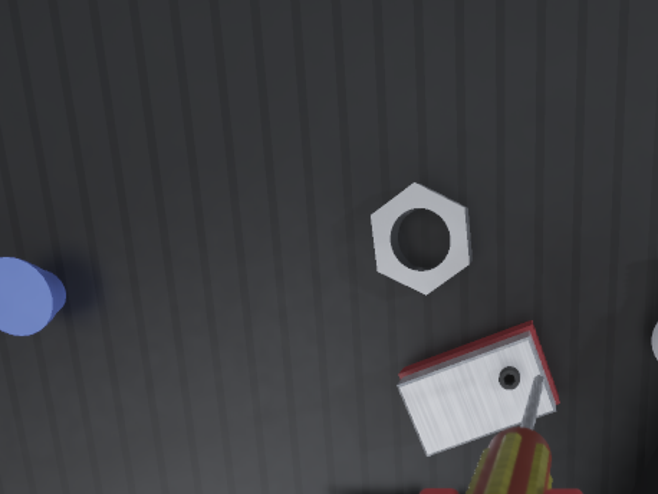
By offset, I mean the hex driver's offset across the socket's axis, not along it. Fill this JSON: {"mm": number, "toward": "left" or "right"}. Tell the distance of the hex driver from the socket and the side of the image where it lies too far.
{"mm": 9.7, "toward": "right"}
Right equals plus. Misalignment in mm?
9.7 mm
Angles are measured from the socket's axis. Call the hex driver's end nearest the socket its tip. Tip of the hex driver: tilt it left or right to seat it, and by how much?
Left by 4°
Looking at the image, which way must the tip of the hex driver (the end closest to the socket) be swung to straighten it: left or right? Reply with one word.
left
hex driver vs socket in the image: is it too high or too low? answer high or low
high
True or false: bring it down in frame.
True
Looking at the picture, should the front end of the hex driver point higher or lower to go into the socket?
lower
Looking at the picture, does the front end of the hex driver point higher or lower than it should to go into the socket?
higher
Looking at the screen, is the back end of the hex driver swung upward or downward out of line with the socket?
downward
